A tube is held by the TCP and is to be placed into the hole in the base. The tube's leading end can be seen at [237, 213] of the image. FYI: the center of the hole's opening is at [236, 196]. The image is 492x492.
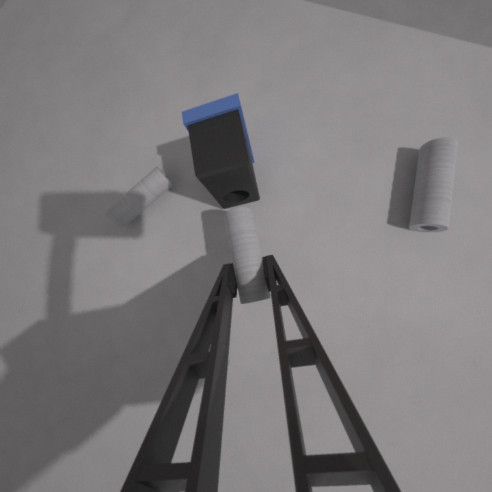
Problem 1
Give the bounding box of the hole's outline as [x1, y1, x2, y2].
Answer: [223, 190, 249, 202]
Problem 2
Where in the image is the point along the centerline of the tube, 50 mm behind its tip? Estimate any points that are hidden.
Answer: [254, 294]
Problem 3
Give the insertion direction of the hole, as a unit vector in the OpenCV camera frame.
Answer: [-0.18, -0.96, 0.19]
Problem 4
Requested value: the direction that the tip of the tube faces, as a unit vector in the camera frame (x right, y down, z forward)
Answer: [-0.20, -0.95, 0.24]
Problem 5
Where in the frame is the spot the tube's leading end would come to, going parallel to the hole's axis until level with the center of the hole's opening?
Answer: [233, 192]
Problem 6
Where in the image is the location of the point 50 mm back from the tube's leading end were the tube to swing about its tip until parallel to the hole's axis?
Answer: [253, 294]
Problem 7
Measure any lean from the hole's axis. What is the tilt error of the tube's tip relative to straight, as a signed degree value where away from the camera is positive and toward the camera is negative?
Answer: +3°
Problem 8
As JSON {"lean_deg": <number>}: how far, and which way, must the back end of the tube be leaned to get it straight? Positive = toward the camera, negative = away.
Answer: {"lean_deg": -3}
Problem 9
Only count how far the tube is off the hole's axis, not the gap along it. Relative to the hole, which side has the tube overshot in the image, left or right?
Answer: Left
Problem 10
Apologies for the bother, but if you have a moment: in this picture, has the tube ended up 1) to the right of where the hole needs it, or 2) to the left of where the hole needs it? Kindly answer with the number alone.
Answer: 2
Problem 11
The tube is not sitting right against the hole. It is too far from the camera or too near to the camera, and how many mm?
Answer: Too near to the camera, by 6.7 mm.
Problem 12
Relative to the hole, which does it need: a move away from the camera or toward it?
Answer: away
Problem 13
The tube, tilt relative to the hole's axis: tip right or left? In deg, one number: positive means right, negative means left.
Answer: -1
